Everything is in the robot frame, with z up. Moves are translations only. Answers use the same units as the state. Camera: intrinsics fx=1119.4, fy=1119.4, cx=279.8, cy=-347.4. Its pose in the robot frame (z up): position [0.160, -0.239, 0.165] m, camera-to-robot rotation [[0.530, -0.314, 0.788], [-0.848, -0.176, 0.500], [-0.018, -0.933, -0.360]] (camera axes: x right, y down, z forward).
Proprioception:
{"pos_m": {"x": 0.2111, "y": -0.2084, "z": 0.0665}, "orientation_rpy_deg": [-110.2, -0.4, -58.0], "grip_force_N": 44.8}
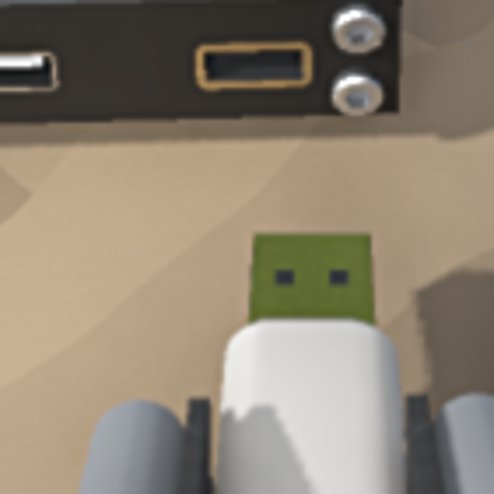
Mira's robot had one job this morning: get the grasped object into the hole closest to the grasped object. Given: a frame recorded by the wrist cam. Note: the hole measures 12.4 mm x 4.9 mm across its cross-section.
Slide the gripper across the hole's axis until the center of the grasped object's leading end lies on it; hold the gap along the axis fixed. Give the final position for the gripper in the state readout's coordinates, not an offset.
{"x": 0.2078, "y": -0.2033, "z": 0.0669}
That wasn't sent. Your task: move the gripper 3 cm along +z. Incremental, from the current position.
{"x": 0.0000, "y": 0.0000, "z": 0.0300}
